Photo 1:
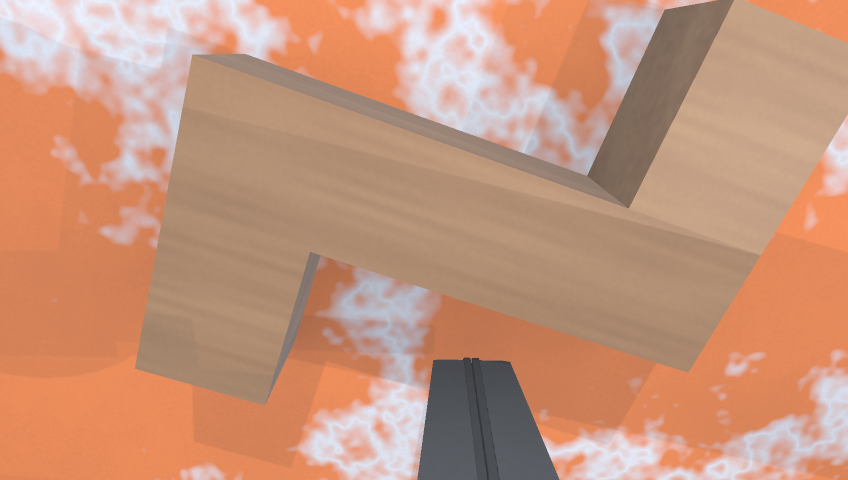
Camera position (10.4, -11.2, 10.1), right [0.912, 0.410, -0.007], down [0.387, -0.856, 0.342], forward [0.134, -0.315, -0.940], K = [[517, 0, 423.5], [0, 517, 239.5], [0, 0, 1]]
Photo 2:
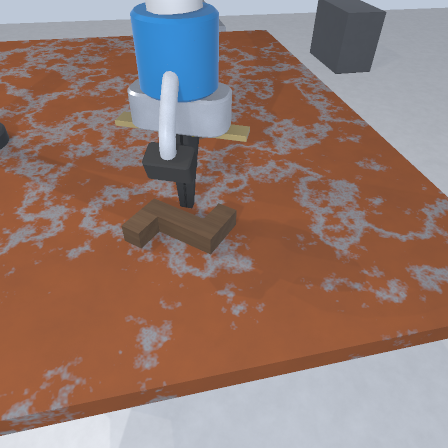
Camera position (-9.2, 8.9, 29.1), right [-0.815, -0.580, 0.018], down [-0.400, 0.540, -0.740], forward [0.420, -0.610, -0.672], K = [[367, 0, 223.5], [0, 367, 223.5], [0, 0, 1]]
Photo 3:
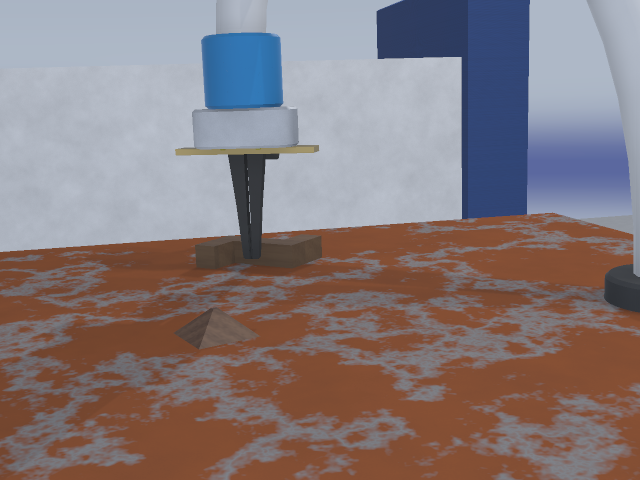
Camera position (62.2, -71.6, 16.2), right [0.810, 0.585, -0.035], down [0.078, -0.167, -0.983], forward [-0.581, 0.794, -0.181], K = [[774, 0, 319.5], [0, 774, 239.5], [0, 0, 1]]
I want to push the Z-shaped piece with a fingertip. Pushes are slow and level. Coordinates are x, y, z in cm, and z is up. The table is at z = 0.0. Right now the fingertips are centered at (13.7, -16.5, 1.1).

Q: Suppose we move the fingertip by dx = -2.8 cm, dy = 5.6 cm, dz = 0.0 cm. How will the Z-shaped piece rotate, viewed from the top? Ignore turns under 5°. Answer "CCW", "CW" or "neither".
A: CCW

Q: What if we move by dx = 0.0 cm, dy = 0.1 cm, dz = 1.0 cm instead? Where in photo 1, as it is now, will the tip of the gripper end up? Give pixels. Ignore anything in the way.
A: (475, 401)
